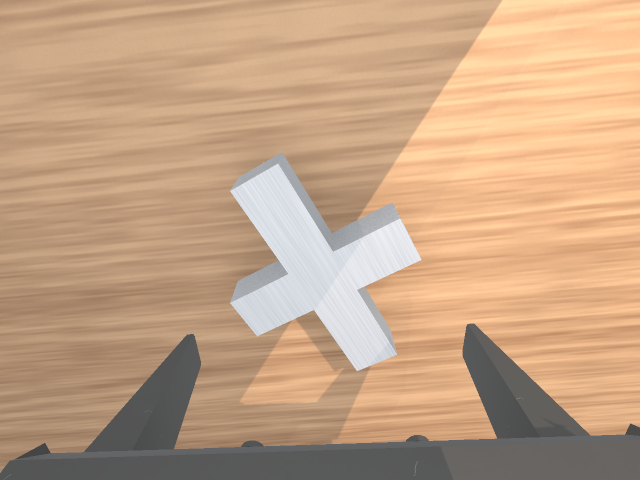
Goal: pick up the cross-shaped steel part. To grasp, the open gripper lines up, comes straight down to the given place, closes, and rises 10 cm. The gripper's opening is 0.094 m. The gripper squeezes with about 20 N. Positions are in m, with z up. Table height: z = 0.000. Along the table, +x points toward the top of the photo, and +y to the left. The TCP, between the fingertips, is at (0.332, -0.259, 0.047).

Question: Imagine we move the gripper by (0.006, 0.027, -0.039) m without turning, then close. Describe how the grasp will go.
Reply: A finger hits the cross-shaped steel part on the way in.

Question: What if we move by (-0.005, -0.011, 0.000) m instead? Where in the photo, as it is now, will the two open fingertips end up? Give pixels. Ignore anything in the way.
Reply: (231, 360) and (493, 350)

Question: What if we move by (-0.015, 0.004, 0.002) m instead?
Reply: (191, 385) and (448, 376)

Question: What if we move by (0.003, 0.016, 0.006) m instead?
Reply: (143, 353) and (422, 342)

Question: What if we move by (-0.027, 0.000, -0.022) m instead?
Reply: (221, 361) and (436, 353)
